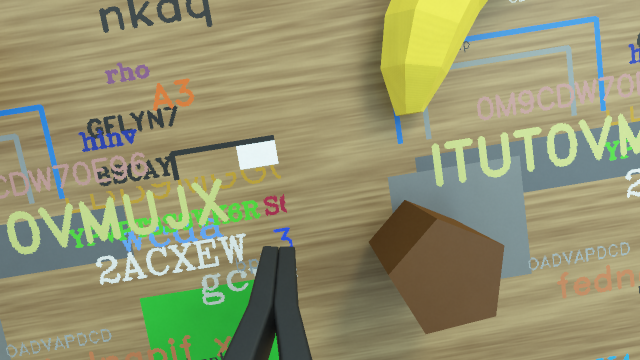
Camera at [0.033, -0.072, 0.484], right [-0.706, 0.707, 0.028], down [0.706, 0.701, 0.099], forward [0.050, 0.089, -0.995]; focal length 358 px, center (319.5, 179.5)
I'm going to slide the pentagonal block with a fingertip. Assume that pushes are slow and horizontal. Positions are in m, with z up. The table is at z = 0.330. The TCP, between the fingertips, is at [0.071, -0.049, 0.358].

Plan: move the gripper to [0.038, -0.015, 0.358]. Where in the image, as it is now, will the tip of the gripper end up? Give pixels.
[410, 265]

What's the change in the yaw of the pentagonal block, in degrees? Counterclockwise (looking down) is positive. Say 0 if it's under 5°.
0
